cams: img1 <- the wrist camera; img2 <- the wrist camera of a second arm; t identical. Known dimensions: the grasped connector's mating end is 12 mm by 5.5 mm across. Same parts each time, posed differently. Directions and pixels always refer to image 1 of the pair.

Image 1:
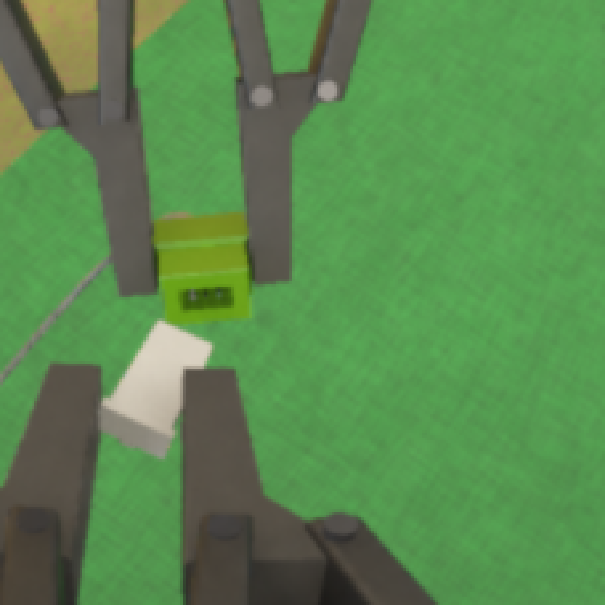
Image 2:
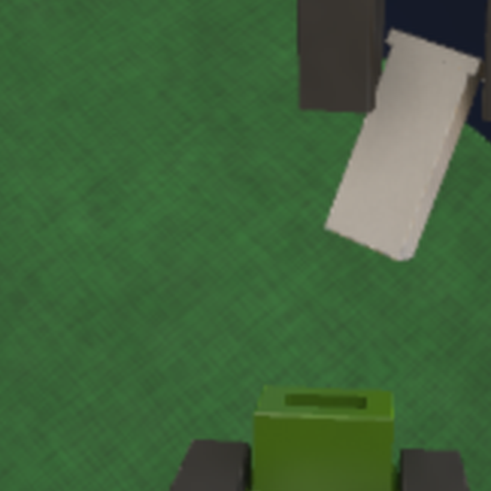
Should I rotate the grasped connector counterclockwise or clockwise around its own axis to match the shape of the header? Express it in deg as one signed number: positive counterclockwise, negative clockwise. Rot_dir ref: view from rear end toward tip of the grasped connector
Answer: 24

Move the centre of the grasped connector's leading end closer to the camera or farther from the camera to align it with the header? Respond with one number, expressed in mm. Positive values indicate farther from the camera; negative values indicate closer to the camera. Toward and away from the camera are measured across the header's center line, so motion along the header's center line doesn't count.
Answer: 5.6
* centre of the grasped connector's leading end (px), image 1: x=182, y=341
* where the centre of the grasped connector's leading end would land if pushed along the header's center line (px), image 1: x=180, y=279

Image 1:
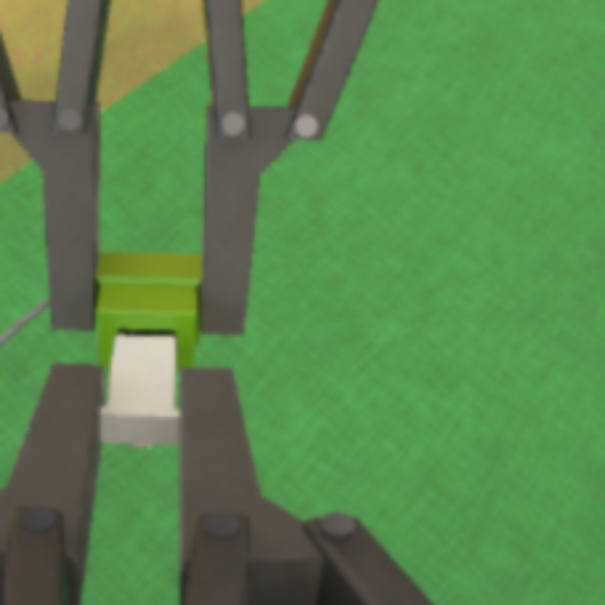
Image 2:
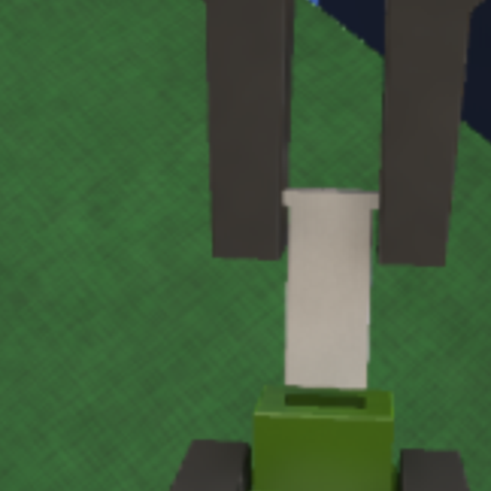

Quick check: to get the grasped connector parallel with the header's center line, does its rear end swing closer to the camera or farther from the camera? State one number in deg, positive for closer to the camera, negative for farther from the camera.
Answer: 0

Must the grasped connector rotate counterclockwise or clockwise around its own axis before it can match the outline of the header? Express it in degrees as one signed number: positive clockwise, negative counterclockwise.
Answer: 0

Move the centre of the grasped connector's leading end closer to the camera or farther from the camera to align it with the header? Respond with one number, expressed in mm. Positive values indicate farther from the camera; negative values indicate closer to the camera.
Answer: 0.0
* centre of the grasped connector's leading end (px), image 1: x=145, y=348
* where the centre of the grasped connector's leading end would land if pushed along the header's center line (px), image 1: x=146, y=341

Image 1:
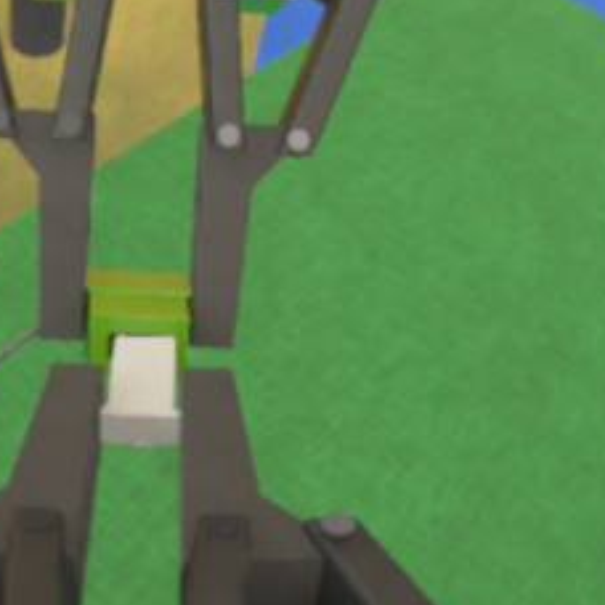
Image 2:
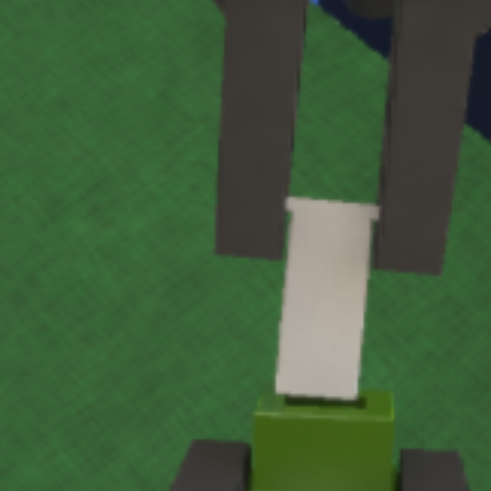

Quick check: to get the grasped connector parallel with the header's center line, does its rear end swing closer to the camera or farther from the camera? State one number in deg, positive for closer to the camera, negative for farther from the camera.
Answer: 8

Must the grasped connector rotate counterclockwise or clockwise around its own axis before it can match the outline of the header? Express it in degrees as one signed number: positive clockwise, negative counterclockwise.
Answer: 3

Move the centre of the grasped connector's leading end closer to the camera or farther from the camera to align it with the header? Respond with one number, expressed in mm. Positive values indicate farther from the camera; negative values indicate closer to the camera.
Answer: 0.3
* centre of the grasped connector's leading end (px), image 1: x=145, y=348
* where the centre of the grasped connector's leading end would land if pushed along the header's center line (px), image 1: x=145, y=346

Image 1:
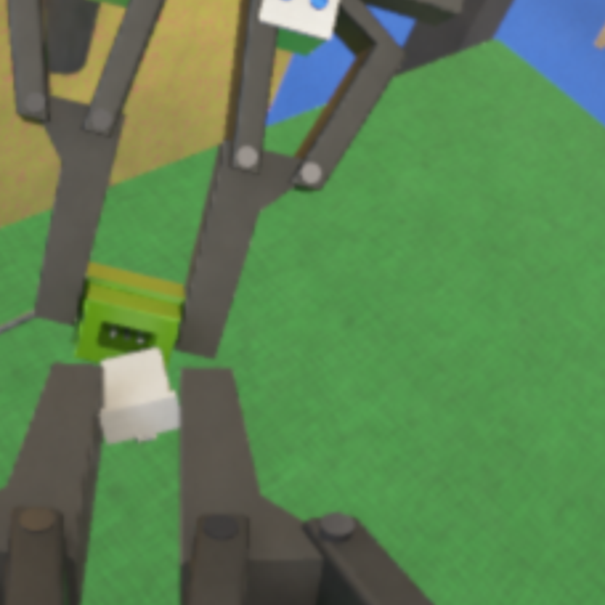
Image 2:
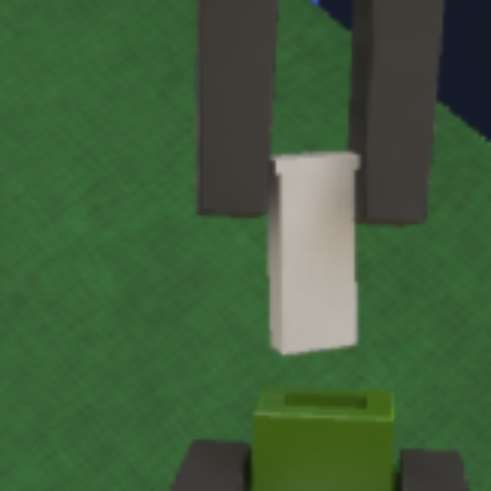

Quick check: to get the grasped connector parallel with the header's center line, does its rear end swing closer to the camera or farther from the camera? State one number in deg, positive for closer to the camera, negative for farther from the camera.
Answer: -1

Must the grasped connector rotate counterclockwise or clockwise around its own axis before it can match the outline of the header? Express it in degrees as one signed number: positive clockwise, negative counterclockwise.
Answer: 27

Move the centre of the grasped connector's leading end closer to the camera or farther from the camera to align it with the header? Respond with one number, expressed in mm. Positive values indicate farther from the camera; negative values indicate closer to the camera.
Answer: -3.2
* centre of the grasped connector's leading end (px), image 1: x=133, y=366
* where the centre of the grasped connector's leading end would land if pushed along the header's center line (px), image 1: x=133, y=354

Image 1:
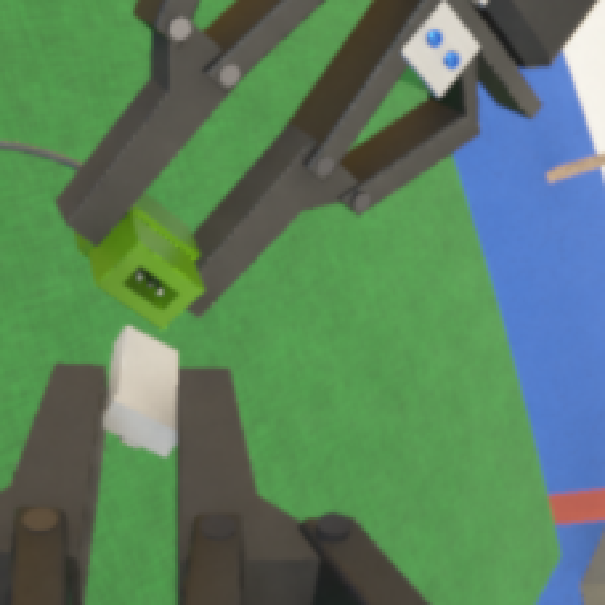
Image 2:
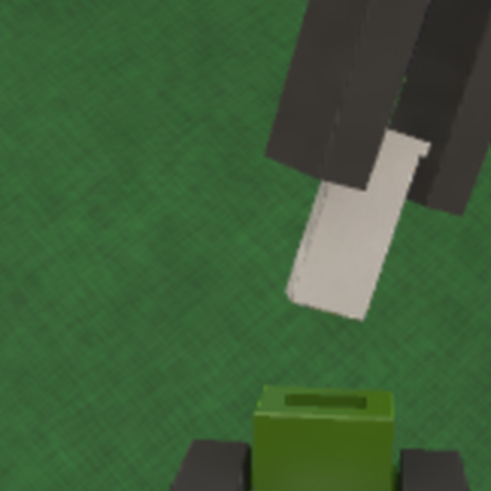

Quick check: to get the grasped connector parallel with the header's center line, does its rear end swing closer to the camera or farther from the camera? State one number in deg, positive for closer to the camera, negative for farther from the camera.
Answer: -13

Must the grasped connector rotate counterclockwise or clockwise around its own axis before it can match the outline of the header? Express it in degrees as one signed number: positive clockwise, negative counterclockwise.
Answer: 13

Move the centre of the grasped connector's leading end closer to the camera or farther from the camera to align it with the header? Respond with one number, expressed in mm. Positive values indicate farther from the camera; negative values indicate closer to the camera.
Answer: -4.1
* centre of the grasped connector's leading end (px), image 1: x=146, y=348
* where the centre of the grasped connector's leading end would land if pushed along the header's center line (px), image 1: x=135, y=309
